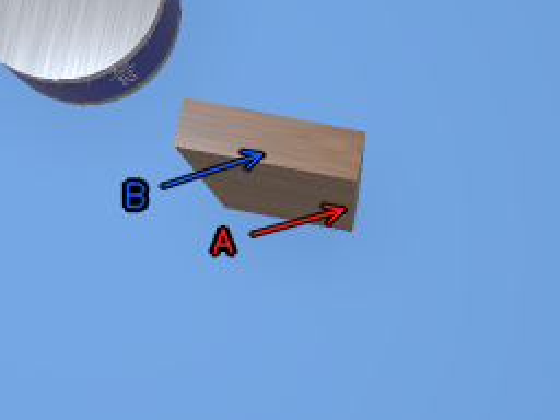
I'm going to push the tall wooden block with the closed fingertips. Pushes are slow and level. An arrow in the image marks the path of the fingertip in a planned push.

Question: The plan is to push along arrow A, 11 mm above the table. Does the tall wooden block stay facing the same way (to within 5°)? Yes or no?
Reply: No
